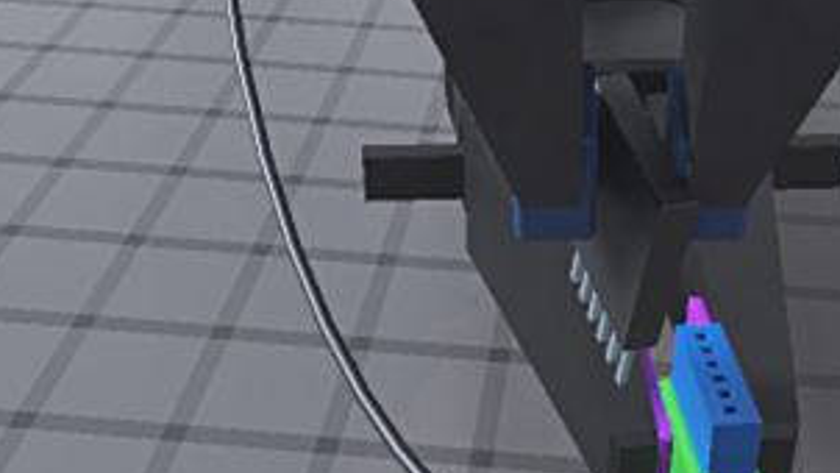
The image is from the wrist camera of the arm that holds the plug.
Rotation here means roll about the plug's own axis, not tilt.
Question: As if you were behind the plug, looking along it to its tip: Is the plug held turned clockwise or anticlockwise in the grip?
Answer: anticlockwise
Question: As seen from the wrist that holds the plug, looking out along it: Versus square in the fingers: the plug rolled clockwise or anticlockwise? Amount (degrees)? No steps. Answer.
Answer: 19 degrees anticlockwise
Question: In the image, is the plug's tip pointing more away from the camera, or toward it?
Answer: away
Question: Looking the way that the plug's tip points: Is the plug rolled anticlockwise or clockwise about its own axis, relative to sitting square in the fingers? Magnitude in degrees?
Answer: 19 degrees anticlockwise
